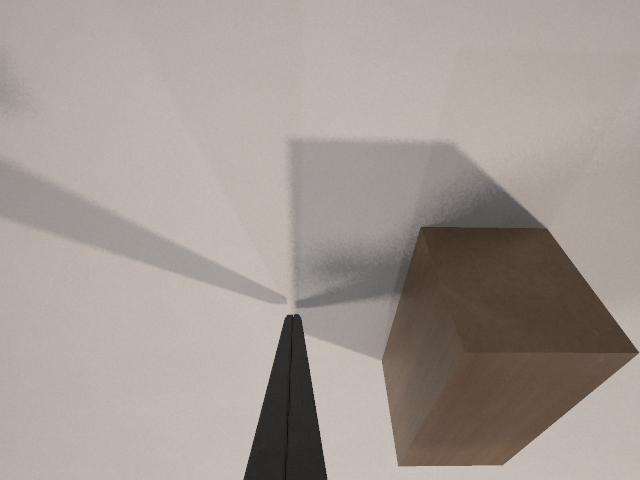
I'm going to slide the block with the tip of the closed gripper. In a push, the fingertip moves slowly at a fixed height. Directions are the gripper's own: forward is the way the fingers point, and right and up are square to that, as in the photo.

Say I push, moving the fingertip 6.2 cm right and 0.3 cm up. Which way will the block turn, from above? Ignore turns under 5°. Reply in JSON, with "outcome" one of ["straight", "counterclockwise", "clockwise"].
{"outcome": "clockwise"}

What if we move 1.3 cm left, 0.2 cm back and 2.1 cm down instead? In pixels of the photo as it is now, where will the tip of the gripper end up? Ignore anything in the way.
(265, 351)

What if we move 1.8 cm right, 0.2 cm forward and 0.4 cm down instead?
(338, 318)
